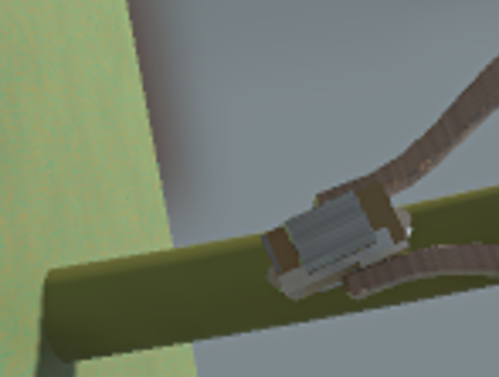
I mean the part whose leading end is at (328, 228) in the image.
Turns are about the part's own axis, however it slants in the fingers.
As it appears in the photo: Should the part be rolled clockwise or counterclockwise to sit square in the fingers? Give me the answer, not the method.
clockwise
